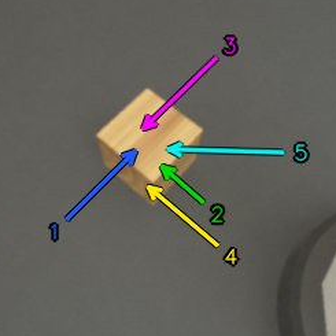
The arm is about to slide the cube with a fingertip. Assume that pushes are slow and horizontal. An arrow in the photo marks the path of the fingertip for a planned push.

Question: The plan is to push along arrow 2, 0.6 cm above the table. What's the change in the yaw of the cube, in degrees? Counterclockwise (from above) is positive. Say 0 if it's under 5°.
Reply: 0
